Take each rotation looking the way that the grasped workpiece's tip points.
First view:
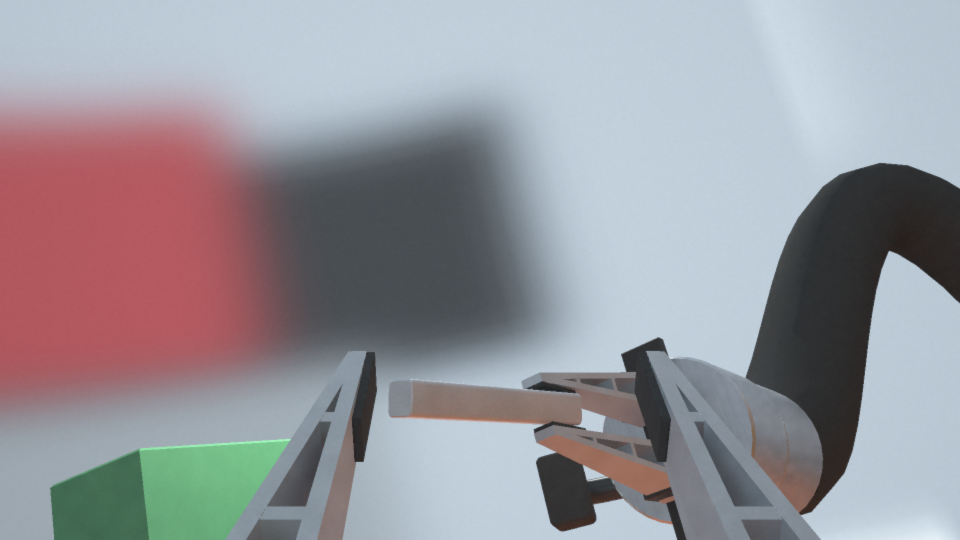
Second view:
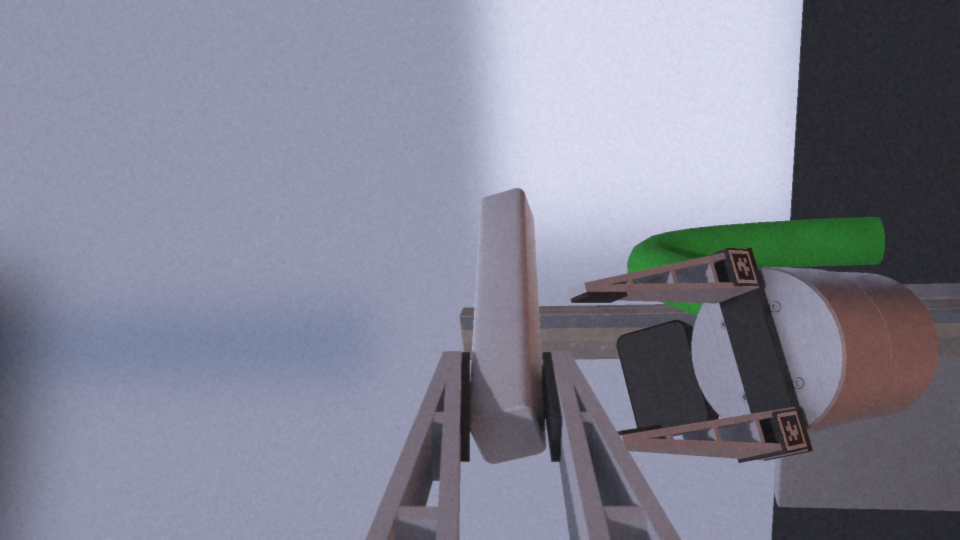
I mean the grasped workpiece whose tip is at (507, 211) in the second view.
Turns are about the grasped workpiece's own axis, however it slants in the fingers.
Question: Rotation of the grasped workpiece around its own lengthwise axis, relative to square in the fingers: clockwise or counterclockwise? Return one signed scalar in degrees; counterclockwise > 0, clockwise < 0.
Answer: 19
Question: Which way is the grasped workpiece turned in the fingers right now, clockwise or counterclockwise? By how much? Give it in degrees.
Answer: counterclockwise, 19°
